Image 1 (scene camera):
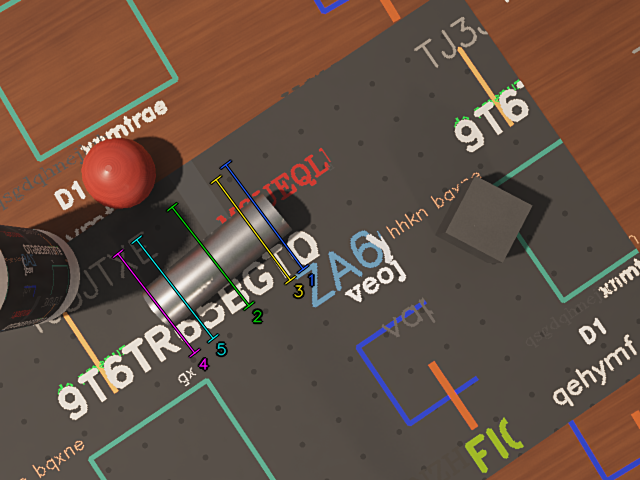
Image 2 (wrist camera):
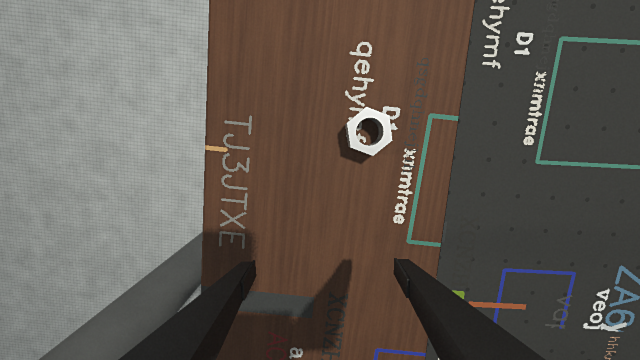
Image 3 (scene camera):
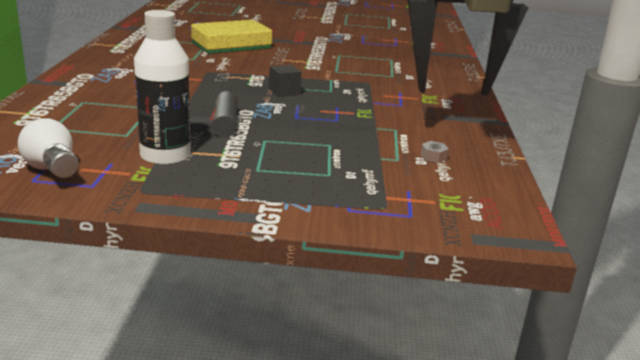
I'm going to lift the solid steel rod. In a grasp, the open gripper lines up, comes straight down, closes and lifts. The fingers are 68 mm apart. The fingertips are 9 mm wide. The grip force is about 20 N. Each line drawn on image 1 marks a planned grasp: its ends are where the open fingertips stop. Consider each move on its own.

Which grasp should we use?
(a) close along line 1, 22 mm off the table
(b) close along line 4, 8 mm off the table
(b)
